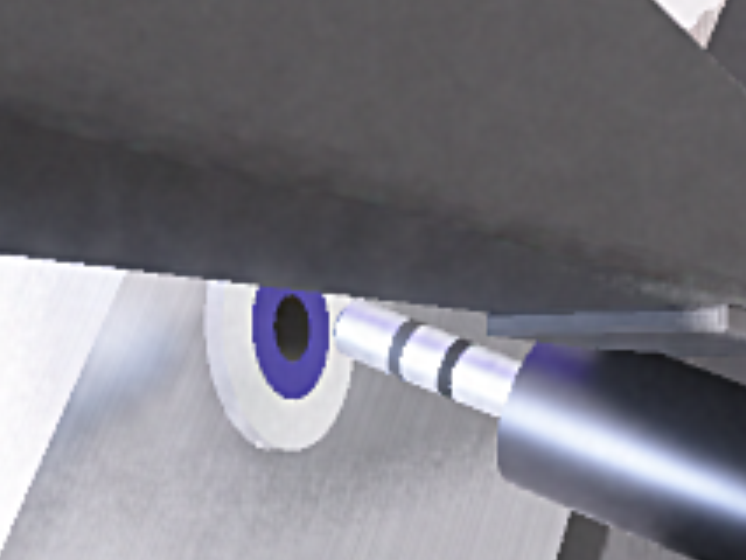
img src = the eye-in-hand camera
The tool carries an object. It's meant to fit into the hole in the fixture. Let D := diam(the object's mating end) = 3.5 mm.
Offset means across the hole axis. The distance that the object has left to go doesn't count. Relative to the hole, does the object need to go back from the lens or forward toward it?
Back from the lens, 2 mm.
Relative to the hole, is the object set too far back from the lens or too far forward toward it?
Too far forward toward the lens, 2 mm.
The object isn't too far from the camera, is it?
No, it isn't.
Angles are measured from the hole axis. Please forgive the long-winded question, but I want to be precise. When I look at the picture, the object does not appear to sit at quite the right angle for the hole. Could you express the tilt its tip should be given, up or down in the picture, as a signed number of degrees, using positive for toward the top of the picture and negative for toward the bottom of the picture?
-20°
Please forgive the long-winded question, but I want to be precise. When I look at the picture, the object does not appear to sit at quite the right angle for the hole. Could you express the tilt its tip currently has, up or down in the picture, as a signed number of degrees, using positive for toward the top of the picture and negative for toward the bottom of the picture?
+20°
